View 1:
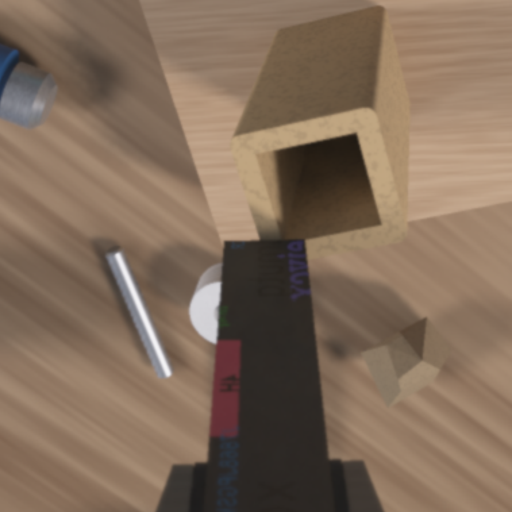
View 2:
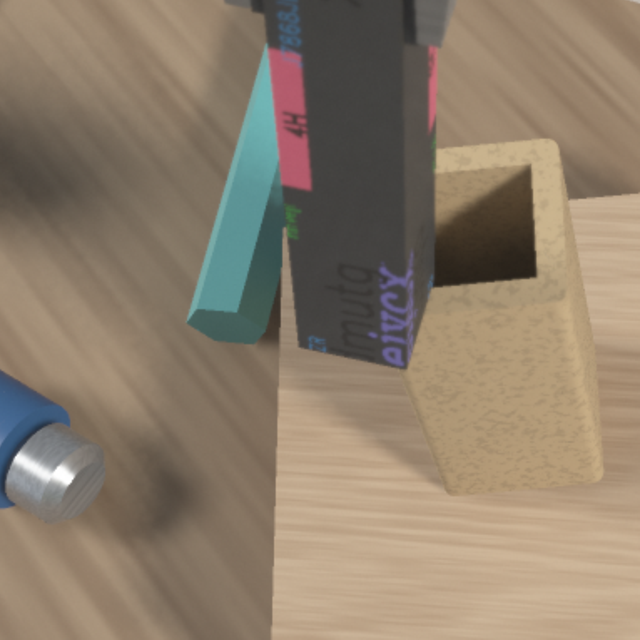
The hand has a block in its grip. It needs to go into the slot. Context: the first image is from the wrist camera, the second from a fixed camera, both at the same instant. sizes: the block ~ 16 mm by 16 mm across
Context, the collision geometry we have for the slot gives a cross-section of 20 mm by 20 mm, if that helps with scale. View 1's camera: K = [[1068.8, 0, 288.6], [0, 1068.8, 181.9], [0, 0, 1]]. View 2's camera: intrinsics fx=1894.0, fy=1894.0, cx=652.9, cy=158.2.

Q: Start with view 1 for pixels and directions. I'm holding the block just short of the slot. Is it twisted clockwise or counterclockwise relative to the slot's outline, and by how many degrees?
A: Clockwise, 15.0 degrees.
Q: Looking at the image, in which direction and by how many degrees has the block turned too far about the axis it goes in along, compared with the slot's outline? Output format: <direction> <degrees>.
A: clockwise 15.0
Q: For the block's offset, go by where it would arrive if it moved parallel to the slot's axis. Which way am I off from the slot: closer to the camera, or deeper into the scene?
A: Deeper into the scene.
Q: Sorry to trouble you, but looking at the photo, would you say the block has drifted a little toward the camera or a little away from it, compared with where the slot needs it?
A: away
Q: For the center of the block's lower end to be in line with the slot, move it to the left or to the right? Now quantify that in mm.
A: 6.4 mm right
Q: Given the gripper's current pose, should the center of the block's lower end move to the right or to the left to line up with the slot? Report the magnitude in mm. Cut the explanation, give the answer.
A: 6.4 mm right
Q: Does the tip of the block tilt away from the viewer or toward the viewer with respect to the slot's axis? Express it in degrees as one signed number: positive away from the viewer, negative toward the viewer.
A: 7.0
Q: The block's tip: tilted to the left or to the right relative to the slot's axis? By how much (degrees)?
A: 6.7° left
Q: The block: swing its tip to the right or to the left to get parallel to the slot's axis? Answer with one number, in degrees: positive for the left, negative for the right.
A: -6.7
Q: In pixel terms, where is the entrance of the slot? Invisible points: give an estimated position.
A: (319, 189)
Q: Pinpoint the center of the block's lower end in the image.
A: (265, 276)
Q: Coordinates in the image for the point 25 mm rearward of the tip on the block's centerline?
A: (266, 336)
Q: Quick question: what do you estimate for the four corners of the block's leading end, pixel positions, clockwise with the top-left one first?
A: (223, 240), (305, 238), (305, 312), (226, 313)
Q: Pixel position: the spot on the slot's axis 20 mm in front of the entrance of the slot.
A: (309, 238)
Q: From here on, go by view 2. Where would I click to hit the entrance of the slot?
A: (468, 226)
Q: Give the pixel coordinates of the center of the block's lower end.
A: (367, 313)
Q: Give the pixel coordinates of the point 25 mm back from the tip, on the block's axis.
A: (363, 217)
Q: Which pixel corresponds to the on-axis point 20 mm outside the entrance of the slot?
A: (449, 156)
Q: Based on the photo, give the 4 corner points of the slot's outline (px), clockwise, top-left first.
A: (402, 176), (531, 164), (537, 277), (403, 290)
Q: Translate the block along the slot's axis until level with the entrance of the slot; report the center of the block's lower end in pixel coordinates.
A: (371, 322)
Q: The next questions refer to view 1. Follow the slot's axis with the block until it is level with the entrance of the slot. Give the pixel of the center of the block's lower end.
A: (267, 269)
